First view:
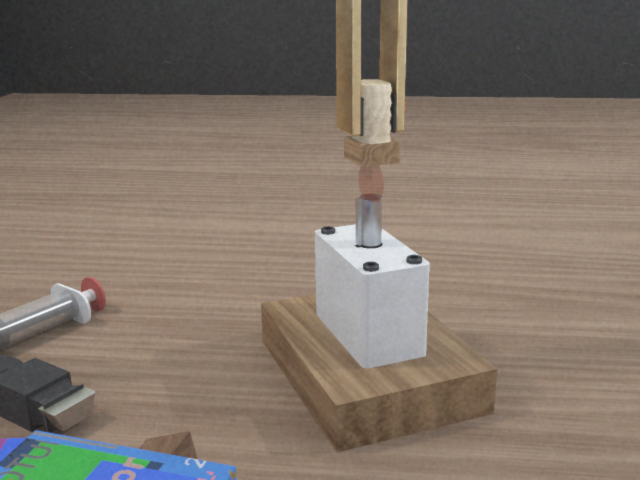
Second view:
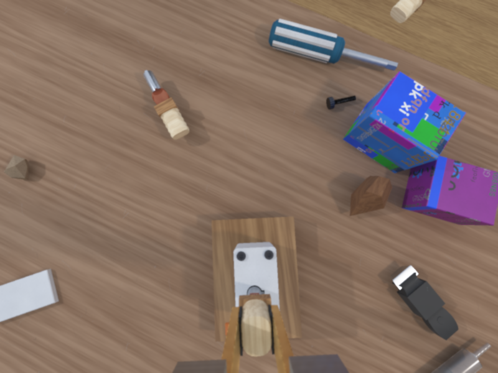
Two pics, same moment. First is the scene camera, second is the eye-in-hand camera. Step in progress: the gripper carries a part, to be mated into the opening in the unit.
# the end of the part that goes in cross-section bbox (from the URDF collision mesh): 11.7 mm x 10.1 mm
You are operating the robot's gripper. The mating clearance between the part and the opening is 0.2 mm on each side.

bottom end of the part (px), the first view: (370, 242)
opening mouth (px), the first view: (370, 244)
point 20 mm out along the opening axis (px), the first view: (370, 201)
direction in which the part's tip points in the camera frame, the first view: [0.01, 0.94, 0.35]
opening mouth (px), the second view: (254, 293)
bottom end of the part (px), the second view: (254, 293)
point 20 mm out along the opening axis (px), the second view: (255, 301)
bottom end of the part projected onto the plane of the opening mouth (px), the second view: (254, 293)
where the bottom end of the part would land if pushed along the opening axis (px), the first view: (370, 244)

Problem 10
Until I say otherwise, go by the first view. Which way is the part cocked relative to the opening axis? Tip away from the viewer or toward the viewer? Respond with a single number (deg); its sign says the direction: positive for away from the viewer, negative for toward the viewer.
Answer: 0

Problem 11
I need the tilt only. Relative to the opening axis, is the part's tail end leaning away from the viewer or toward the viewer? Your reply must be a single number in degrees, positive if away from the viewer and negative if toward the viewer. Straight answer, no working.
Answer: 0
